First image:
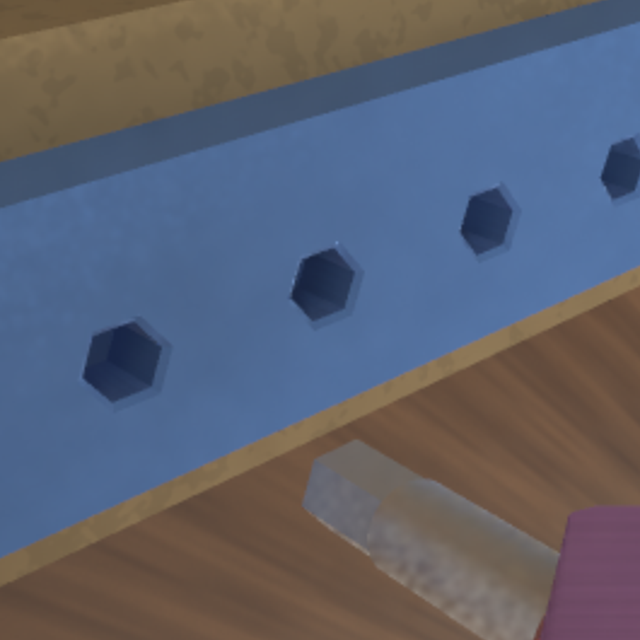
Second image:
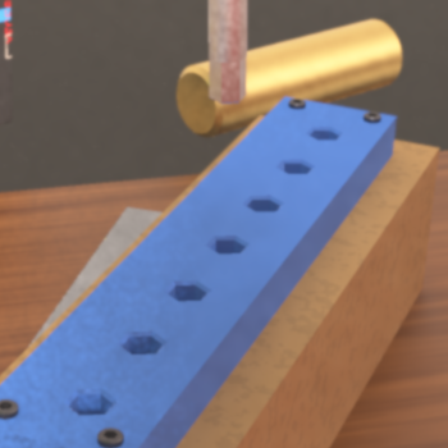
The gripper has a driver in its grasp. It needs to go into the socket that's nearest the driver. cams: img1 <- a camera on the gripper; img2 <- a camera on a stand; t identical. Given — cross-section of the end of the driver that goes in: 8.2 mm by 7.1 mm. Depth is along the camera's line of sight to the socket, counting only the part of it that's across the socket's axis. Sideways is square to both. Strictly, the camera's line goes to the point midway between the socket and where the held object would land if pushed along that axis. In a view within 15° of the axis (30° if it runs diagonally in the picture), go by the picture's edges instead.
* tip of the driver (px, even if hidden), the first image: (340, 483)
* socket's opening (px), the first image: (126, 364)
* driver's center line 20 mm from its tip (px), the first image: (490, 576)
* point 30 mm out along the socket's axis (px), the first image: (302, 470)
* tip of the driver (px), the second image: (227, 97)
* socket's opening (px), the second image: (227, 244)
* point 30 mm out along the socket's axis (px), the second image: (233, 125)
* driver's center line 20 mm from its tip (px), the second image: (228, 12)
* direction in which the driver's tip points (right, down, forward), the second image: [0.02, 0.87, 0.49]
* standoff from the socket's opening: 36.4 mm
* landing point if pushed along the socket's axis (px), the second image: (220, 243)
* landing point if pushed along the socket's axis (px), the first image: (119, 351)

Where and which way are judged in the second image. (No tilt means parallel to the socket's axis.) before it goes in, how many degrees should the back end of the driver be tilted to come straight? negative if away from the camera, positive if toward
-2°

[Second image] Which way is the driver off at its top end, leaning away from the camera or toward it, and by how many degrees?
Toward the camera, 2°

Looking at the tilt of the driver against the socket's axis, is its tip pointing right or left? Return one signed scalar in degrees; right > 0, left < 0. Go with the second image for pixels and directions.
2

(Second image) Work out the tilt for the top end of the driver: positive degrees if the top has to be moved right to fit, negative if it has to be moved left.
+2°
